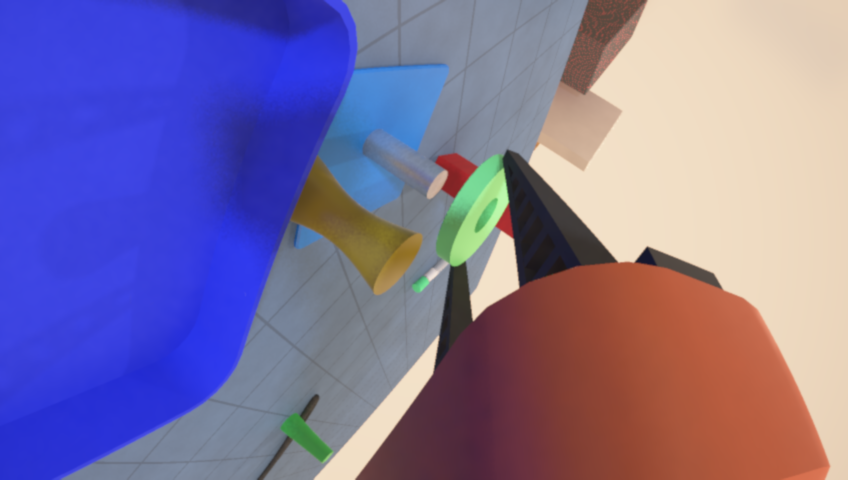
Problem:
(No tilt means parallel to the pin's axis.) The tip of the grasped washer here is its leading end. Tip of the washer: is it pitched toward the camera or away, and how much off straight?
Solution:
Away, 3.9°

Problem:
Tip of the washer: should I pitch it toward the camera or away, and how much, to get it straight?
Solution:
Toward, 3.9°

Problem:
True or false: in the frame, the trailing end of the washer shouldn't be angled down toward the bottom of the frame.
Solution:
False

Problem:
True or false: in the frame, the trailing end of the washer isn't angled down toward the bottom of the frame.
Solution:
True

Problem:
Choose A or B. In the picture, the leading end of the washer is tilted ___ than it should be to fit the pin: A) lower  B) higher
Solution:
A
